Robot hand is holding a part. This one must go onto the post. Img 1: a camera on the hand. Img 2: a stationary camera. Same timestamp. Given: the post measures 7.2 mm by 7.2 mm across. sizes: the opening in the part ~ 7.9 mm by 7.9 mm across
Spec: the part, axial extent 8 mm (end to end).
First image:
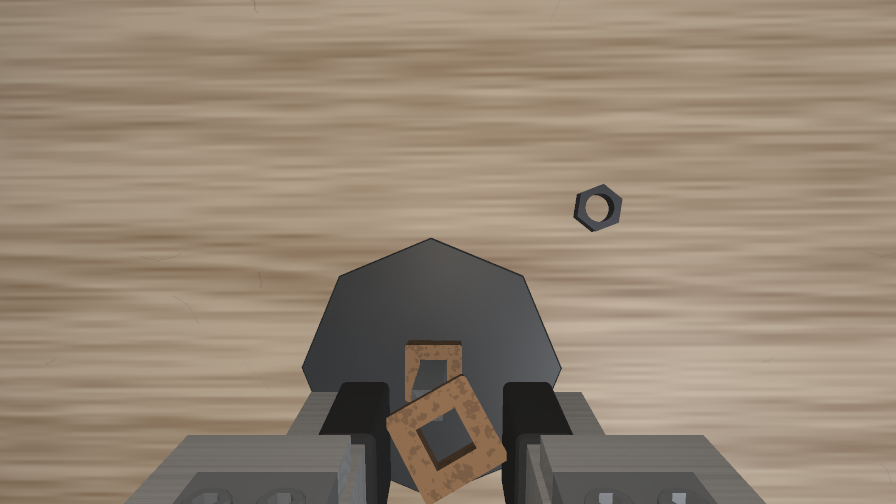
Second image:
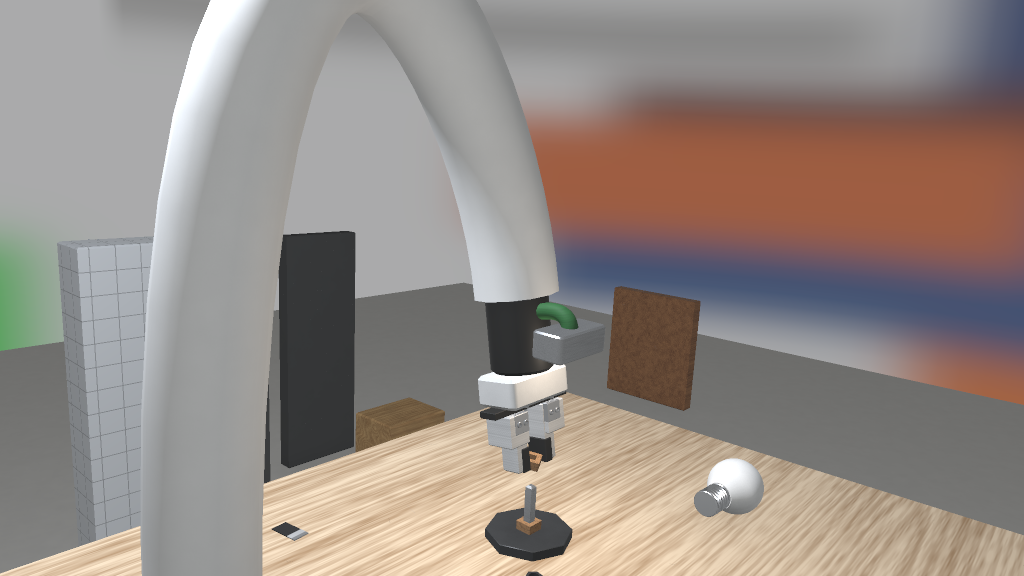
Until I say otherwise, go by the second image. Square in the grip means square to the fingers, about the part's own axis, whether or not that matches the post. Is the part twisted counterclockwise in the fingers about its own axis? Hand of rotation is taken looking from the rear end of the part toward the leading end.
yes
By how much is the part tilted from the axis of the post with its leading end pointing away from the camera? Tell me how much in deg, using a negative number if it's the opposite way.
8
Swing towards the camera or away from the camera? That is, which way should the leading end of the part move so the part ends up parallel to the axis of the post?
towards
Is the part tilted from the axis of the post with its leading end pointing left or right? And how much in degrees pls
left, 8°
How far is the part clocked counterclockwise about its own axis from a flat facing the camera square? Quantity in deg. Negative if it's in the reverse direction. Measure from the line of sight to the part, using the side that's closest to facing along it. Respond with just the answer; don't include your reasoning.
-5
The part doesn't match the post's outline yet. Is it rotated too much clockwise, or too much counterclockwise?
It's rotated too much counterclockwise.
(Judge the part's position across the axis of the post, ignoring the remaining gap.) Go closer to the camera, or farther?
Farther.
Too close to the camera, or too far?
Too close.
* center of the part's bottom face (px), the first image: (446, 432)
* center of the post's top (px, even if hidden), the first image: (426, 407)
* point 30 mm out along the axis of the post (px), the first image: (416, 456)
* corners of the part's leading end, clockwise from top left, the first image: (387, 414), (462, 372), (505, 450), (428, 494)
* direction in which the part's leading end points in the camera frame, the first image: [0.00, 0.17, 0.99]
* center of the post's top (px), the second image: (531, 485)
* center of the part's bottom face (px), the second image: (530, 464)
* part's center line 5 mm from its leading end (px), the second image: (531, 460)
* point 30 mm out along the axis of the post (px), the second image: (533, 453)
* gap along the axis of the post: 21.4 mm
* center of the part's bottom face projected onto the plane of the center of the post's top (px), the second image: (528, 487)
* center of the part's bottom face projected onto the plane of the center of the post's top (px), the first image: (448, 401)
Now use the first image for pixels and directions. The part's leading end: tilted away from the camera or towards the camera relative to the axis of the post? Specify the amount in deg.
away, 11°
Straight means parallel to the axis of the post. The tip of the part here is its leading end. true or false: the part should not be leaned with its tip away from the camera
true
